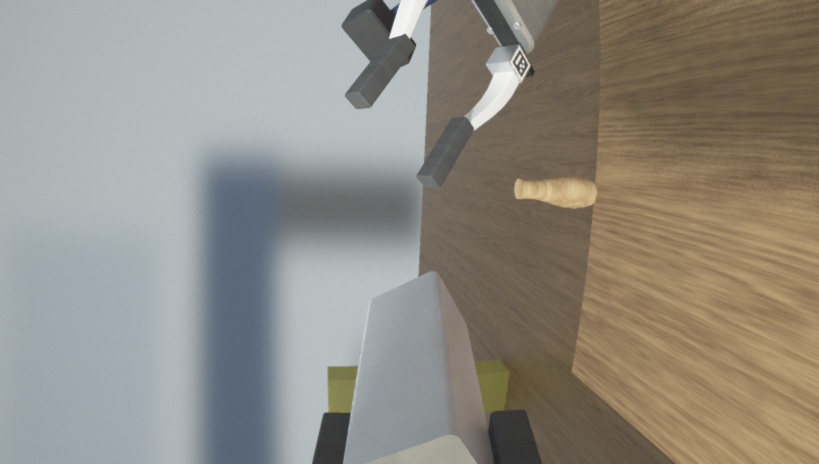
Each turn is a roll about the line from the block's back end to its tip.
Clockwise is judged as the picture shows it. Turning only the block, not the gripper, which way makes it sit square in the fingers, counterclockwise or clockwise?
Clockwise

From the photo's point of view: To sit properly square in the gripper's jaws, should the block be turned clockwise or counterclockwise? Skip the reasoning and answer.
Clockwise

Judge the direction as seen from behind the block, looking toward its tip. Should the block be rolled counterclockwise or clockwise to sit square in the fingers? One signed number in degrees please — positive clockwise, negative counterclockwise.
27

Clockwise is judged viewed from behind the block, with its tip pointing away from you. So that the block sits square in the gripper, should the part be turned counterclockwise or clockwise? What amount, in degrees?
Clockwise, 27 degrees
